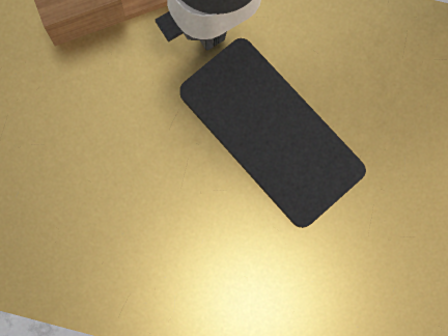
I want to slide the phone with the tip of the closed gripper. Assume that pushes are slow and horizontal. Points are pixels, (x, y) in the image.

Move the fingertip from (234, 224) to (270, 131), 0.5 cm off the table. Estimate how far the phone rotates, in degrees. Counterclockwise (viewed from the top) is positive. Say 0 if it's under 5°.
0
